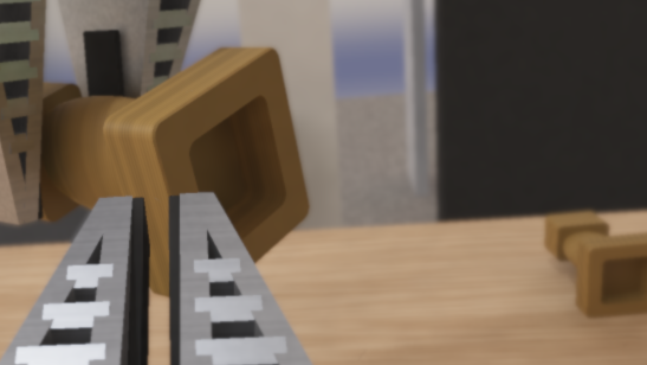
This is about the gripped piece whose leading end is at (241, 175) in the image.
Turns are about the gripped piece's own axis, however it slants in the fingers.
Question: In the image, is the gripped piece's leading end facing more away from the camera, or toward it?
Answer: toward

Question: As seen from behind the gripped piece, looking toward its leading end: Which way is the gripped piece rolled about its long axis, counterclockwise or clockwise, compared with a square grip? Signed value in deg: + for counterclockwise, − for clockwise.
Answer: -17

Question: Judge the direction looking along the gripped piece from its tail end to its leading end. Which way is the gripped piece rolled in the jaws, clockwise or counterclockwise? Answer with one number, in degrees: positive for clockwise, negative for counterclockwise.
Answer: 17

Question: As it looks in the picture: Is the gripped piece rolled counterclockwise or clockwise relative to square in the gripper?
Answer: counterclockwise
